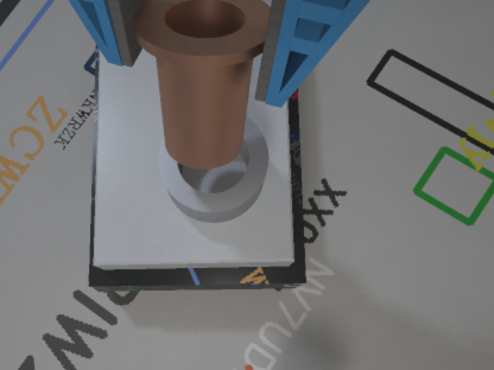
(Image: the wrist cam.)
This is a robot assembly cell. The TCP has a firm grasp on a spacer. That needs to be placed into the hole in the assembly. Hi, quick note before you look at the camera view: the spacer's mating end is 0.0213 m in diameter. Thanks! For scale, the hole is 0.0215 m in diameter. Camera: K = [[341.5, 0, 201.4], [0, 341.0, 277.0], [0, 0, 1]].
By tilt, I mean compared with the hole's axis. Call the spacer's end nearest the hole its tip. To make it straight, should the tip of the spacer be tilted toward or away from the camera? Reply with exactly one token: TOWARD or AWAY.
AWAY
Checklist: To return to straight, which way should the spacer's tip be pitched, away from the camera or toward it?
The tip should be pitched 23° away from the camera.
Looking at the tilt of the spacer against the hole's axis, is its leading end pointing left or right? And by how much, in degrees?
left, 7°
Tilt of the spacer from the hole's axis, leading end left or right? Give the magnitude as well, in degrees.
left, 7°
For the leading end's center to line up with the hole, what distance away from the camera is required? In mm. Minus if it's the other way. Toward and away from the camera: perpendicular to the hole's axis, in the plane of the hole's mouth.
-1.0
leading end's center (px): [203, 141]
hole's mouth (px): [212, 158]
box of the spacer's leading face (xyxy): [165, 117, 242, 168]
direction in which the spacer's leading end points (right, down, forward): [0.00, 0.50, 0.87]
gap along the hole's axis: 8.6 mm
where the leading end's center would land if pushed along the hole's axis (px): [205, 156]
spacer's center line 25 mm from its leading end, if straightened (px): [195, 79]
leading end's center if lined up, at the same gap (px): [211, 144]
